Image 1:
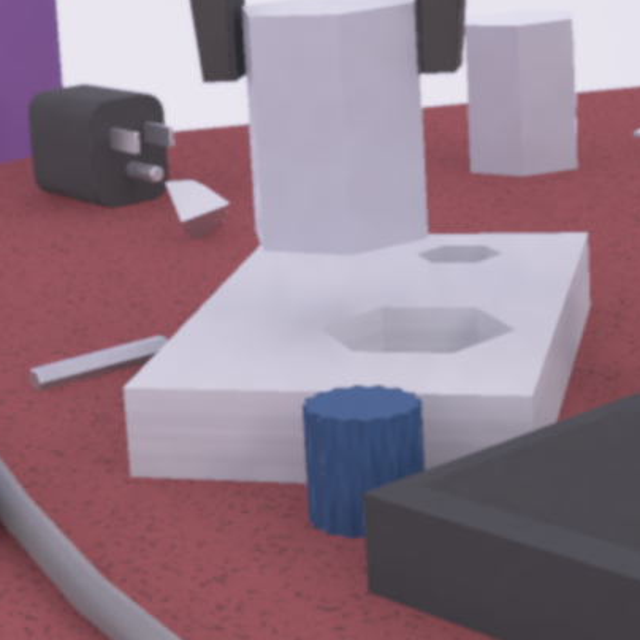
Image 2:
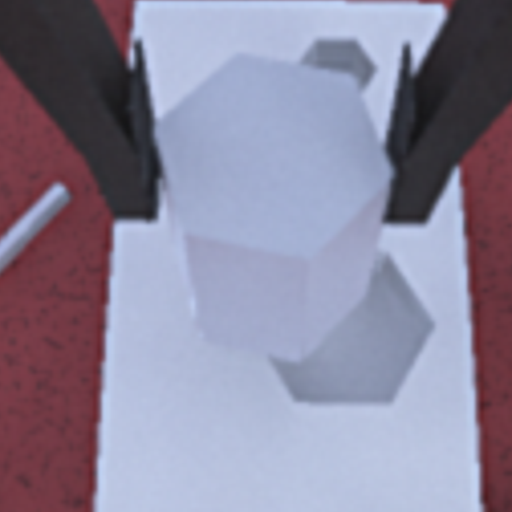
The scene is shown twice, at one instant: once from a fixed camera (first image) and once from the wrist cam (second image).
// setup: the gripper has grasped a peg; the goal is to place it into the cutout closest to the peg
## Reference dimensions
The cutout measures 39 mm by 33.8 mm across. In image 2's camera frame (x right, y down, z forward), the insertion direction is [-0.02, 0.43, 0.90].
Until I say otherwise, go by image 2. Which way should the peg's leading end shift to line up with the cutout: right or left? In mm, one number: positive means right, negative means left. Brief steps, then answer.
Leading end at [270, 273], cutout at [342, 324]
Gap along the axis ≈ 18.9 mm
Pushed straight in, it lands at [269, 309]
Its miss has a component of 73.9 px left
Scale that way ≈ 4.83 px/mm
Offset = 73.9 / 4.83 = 15.3 mm
Answer: 15.3
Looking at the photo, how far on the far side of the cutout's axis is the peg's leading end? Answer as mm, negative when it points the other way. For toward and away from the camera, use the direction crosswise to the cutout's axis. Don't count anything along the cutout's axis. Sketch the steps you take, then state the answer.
Image 2: leading end at [270, 273], cutout at [342, 324]
Image 1: leading end at [339, 234], cutout at [416, 328]
Let g be the gap along the axis, d the offset away from image 2's camera, and s the offset to the right in image 2
s ≈ -15.3 mm
In image 2 it looks 6.9 mm out along the axis: 0.35 g + 0.93 d + 0.1 s = 6.9
In image 1 it looks 19.8 mm out along the axis: 0.96 g + 0.26 d - 0.07 s = 19.8
Solving: g = 19.0 mm, d = 1.9 mm
Answer: 1.9
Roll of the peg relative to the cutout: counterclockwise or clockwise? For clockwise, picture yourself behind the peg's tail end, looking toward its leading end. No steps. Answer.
clockwise
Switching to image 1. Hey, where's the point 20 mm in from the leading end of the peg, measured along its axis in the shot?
[334, 138]
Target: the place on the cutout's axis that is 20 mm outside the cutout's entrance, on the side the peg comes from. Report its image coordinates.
[411, 232]
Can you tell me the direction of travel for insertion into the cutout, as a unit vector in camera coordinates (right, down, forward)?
[0.10, 0.97, 0.21]
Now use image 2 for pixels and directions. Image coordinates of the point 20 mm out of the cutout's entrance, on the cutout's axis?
[349, 288]
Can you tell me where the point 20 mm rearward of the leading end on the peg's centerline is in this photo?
[270, 228]
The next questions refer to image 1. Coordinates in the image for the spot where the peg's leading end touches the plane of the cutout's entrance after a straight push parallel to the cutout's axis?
[344, 324]
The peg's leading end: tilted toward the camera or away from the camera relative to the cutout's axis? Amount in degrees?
0°
